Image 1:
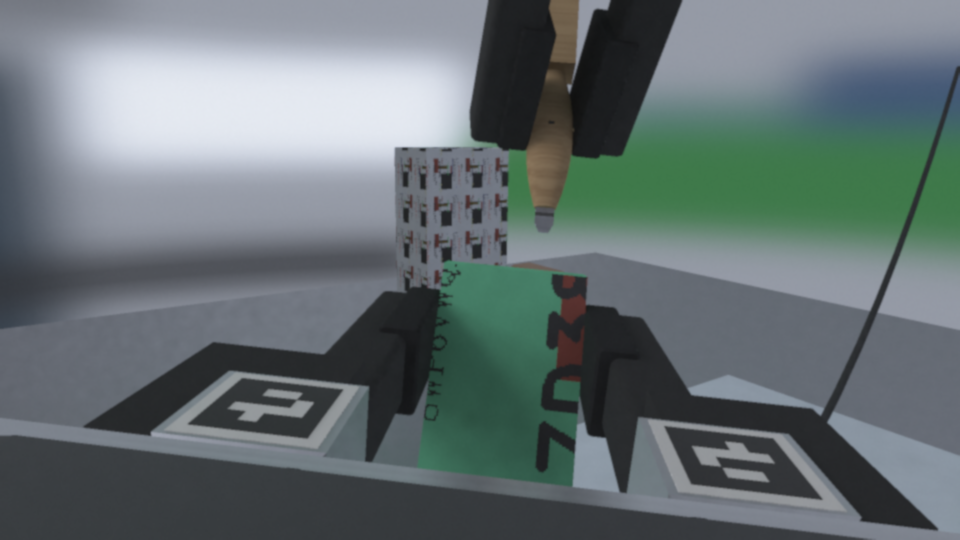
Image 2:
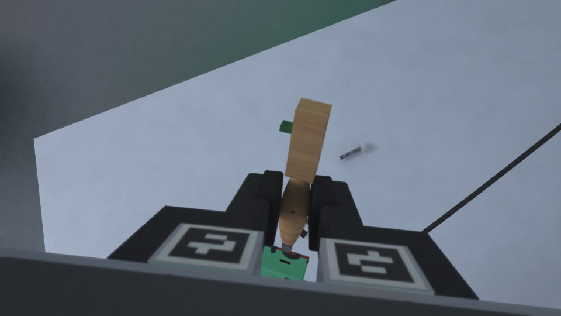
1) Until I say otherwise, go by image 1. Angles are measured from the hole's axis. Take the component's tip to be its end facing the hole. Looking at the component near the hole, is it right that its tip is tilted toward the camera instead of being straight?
Yes
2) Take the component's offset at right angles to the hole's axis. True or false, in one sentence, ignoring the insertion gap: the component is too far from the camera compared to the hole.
False, it is not too far from the camera.
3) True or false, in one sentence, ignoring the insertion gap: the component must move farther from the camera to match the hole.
True, it must move farther from the camera.
